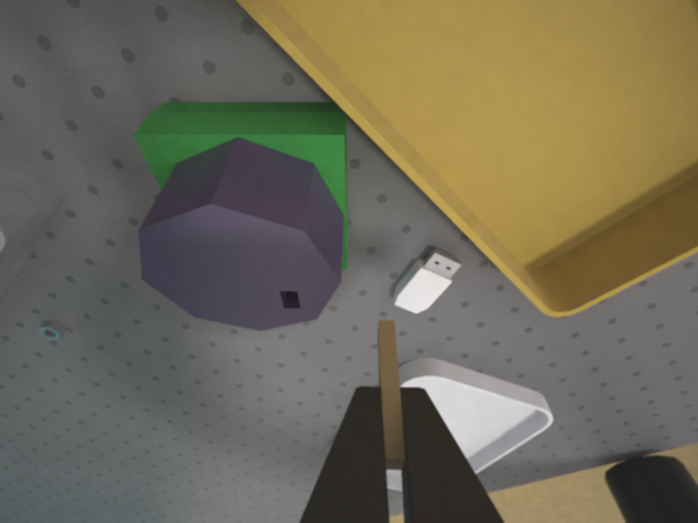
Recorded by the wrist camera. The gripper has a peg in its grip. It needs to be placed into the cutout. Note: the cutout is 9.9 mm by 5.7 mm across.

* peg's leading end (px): (385, 328)
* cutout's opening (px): (290, 300)
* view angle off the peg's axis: 58°
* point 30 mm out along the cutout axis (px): (276, 392)
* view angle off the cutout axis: 56°
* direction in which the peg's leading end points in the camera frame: [0.02, -0.73, 0.68]
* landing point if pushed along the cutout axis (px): (383, 292)
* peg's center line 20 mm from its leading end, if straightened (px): (389, 398)
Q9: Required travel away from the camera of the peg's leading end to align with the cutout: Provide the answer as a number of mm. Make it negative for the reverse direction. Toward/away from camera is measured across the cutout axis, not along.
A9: 6.8
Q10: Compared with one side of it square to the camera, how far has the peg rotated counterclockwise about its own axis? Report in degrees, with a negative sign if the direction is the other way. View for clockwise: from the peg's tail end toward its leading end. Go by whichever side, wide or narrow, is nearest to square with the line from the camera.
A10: -6
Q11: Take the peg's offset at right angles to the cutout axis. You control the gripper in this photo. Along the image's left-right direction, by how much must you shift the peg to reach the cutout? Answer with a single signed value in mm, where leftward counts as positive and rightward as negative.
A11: +29.5 mm
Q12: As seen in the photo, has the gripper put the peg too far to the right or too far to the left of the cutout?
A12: It has put it too far to the right.
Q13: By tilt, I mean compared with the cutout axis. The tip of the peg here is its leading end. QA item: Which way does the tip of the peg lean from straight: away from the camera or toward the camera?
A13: The tip leans 3° away from the camera.
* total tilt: 3°
